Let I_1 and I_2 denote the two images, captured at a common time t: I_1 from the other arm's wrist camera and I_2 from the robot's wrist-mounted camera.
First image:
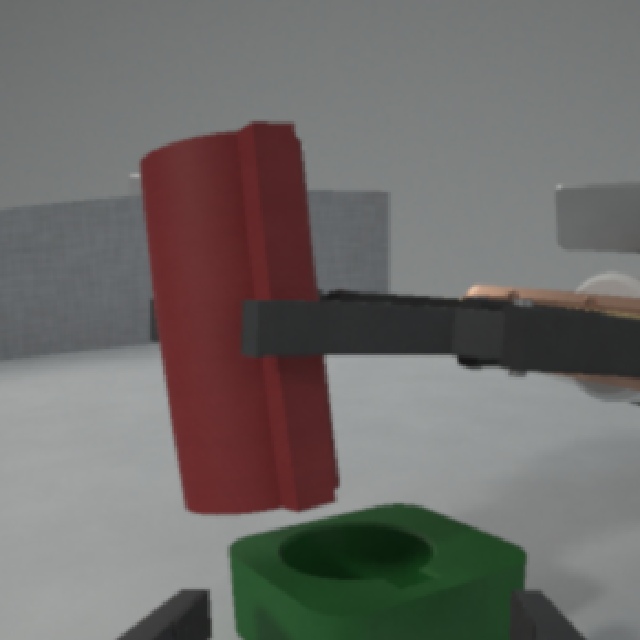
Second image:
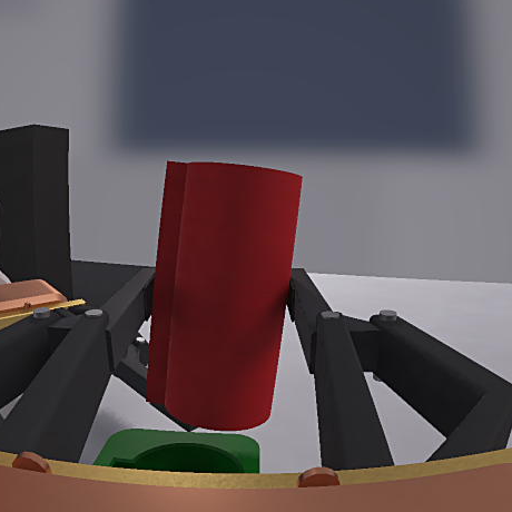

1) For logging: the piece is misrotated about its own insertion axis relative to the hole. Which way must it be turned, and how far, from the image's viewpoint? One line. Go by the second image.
clockwise 2 degrees

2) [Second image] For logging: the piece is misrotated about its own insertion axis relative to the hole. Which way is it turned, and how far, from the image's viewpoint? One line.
counterclockwise 2 degrees

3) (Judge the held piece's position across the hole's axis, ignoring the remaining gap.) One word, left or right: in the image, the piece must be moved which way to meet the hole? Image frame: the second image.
left

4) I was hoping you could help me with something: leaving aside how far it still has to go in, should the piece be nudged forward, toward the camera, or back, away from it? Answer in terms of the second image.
forward

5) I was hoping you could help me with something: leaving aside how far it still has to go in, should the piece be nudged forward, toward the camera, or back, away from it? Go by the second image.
forward

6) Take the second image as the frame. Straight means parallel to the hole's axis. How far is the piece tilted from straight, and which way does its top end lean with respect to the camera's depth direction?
2 degrees, top end away from the camera

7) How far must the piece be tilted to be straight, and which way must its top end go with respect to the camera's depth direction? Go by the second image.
2 degrees, top end toward the camera

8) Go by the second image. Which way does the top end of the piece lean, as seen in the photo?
Right

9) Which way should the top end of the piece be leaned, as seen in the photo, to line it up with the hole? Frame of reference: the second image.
Left
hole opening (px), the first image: (357, 548)
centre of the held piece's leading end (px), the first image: (262, 493)
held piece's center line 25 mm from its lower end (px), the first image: (248, 396)
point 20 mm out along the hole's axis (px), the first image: (356, 476)
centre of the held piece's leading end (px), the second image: (217, 405)
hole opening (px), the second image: (183, 473)
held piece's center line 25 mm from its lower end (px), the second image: (224, 343)
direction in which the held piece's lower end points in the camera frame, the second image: [-0.12, 0.99, 0.08]
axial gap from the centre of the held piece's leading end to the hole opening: 0.0168 m
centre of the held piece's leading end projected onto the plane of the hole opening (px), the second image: (218, 442)
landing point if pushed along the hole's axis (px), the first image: (266, 554)

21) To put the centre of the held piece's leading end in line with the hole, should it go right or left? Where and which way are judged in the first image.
right

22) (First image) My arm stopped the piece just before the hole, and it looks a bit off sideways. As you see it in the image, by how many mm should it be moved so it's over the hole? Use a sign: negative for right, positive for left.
-24.4 mm

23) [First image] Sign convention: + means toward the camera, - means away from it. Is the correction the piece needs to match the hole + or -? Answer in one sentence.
The correction is -.

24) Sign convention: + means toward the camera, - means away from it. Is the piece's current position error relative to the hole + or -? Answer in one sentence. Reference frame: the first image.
The error is +.
